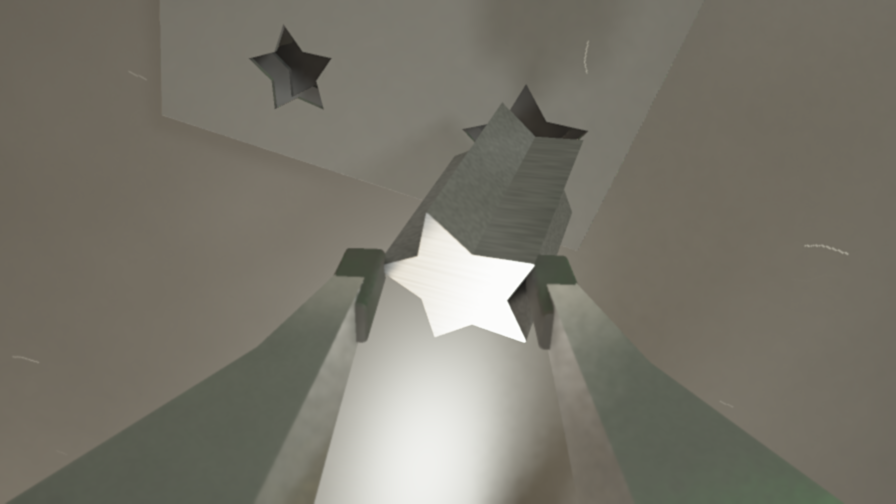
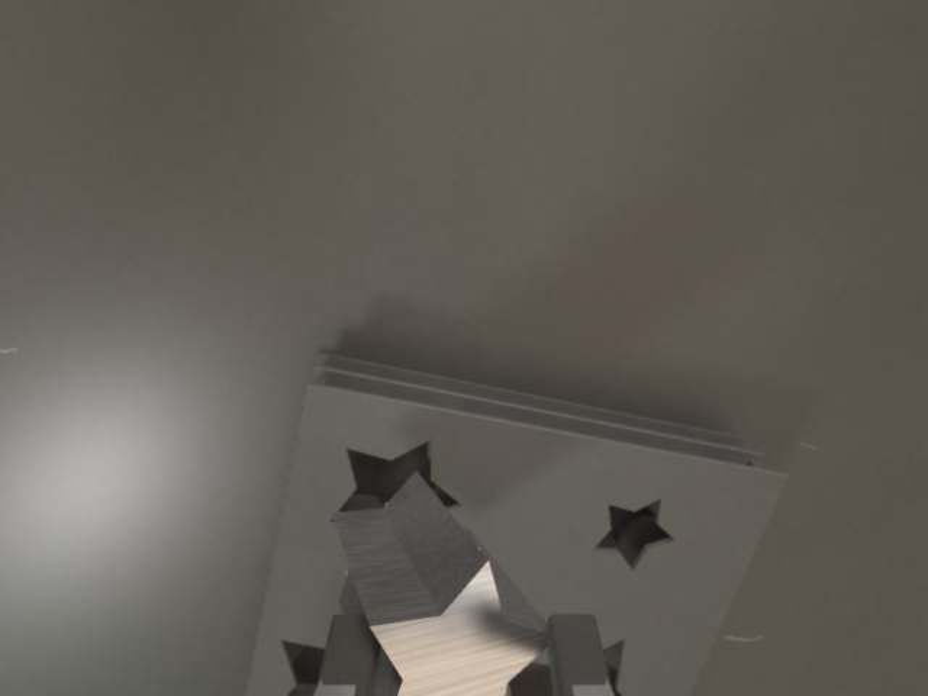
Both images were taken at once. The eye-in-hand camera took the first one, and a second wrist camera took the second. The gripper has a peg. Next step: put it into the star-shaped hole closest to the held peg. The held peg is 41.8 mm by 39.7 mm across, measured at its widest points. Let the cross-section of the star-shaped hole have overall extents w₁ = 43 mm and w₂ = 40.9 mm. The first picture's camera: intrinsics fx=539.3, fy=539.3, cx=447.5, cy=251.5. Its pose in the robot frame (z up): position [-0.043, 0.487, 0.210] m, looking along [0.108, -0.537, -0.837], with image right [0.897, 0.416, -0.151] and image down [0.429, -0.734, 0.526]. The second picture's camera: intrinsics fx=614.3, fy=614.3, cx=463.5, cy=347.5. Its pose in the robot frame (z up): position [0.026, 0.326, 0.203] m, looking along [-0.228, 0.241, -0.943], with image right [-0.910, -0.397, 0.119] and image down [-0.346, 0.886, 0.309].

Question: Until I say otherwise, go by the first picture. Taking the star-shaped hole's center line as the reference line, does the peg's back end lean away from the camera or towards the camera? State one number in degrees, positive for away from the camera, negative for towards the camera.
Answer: +10
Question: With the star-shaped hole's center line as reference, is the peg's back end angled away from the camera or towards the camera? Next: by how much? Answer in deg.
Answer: Away, 10°
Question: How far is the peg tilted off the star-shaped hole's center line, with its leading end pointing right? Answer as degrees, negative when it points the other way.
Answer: +13
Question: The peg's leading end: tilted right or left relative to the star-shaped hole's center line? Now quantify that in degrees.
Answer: Right, 13°
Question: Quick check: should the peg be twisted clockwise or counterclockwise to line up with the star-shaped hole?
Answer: clockwise
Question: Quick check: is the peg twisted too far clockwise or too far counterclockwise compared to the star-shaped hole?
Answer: counterclockwise
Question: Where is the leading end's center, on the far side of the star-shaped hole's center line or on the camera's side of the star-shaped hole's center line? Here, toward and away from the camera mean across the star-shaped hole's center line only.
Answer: Camera's side
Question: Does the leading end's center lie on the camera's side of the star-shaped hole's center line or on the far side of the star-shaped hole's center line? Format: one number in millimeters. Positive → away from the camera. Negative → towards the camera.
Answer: -2.5
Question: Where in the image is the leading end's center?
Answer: [520, 167]
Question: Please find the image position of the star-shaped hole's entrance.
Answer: [523, 149]
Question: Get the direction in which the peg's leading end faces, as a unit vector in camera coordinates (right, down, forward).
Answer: [0.36, -0.62, 0.69]
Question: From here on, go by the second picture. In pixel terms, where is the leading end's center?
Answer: [397, 544]
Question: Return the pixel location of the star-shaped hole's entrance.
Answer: [394, 494]
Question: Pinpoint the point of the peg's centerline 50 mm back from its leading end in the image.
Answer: [452, 646]
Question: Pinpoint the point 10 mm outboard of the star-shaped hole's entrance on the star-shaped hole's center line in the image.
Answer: [395, 512]
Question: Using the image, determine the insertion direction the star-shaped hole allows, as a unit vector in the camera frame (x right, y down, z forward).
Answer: [-0.12, -0.31, 0.94]
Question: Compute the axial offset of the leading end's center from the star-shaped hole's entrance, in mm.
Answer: 22.2 mm
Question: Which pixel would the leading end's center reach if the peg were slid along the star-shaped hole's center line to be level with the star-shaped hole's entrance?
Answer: [396, 501]
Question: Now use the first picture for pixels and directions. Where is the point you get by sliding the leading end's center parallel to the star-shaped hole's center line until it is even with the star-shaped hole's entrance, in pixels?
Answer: [523, 142]
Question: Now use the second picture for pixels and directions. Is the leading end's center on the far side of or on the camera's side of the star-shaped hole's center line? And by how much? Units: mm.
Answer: Far side, 2.5 mm
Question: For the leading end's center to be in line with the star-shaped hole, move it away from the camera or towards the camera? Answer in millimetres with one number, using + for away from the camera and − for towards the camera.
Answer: -2.5
